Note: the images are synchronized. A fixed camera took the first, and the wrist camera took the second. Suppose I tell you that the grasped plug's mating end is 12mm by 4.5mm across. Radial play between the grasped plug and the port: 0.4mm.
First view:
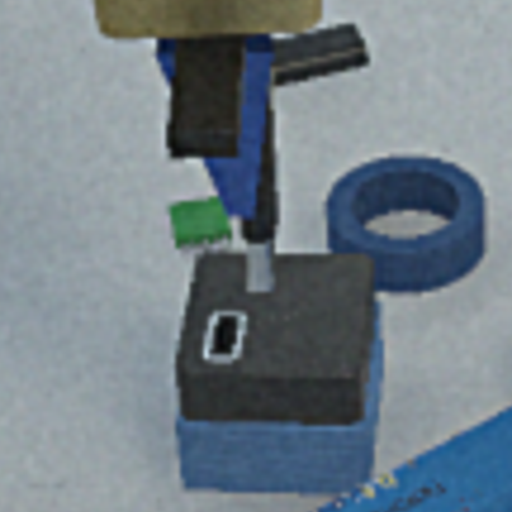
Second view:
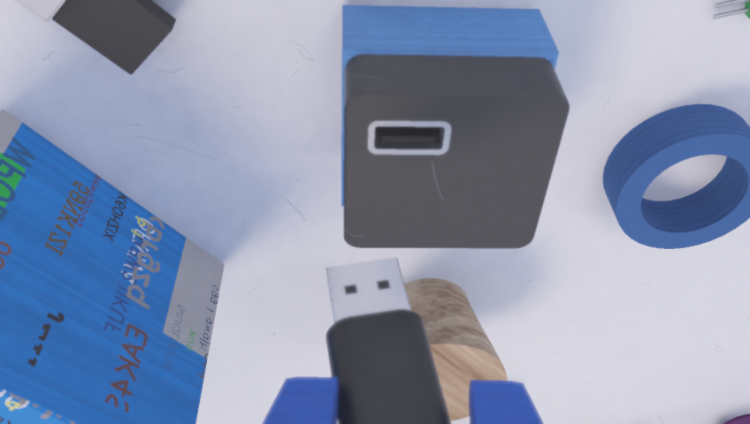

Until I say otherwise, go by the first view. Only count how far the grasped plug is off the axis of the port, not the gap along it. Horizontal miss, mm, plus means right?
9 mm
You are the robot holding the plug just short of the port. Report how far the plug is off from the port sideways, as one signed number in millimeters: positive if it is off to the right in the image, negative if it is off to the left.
+9 mm
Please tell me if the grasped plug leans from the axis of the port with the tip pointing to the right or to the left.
left
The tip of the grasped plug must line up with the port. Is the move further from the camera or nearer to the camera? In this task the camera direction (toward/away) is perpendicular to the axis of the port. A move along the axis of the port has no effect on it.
further
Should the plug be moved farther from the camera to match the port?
Yes
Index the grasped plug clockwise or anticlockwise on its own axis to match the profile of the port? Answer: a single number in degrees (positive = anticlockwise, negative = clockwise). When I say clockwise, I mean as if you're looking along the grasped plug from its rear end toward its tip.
-3.5
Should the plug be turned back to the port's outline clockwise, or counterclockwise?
clockwise
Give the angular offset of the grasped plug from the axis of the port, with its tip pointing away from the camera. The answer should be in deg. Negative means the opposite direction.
-7.8
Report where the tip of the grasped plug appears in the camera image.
(263, 278)
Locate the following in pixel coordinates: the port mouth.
(224, 336)
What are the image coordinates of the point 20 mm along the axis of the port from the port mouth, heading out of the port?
(216, 261)
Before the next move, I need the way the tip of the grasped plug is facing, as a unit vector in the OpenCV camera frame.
[0.08, 0.88, 0.48]
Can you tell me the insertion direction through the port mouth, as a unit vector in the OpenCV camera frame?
[0.10, 0.80, 0.59]
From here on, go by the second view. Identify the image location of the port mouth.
(409, 138)
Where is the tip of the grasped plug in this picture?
(362, 270)
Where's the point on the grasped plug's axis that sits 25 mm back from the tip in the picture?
(389, 400)
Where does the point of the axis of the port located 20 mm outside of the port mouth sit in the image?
(417, 212)
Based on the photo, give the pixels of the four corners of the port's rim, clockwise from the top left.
(374, 125), (445, 126), (442, 149), (373, 149)
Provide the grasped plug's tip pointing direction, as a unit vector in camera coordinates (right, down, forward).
[-0.17, -0.67, 0.72]
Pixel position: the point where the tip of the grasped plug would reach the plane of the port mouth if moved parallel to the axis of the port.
(359, 182)
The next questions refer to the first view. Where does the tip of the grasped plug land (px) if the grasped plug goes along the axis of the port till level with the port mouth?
(270, 365)
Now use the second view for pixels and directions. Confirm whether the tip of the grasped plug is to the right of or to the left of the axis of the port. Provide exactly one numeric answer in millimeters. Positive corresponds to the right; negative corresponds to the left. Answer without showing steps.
-10
